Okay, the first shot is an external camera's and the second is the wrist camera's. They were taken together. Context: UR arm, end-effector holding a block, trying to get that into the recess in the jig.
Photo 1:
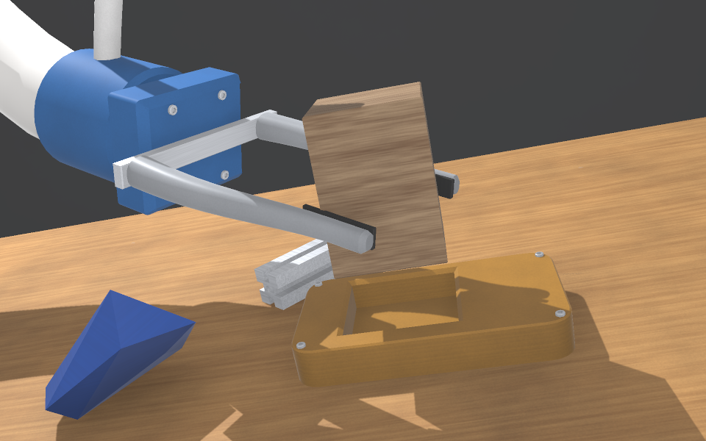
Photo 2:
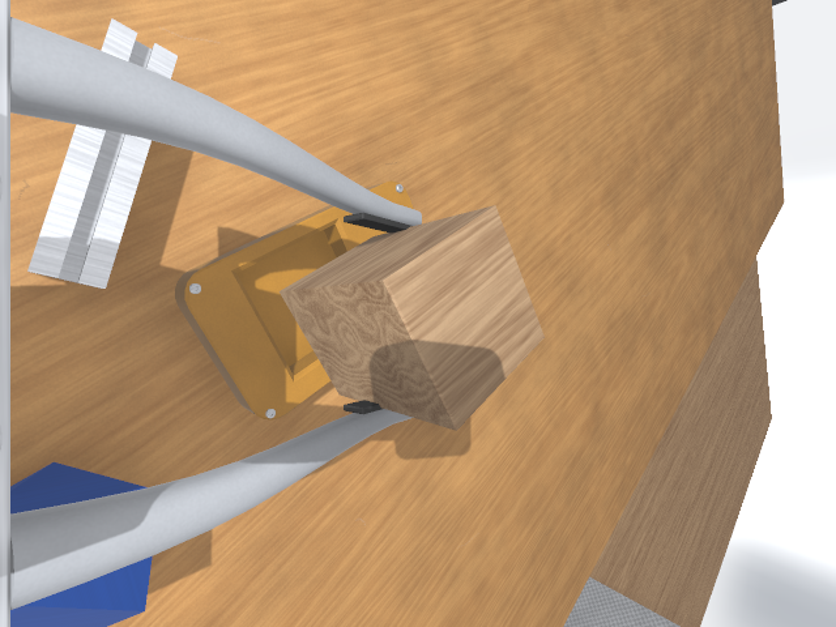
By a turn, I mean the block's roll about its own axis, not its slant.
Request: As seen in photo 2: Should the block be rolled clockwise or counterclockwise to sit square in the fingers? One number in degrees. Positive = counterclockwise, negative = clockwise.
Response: -31

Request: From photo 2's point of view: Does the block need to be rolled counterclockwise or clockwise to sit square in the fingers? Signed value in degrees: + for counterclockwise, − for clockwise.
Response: -31

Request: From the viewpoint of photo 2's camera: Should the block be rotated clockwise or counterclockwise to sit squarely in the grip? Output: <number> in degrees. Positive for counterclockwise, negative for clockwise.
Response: -31
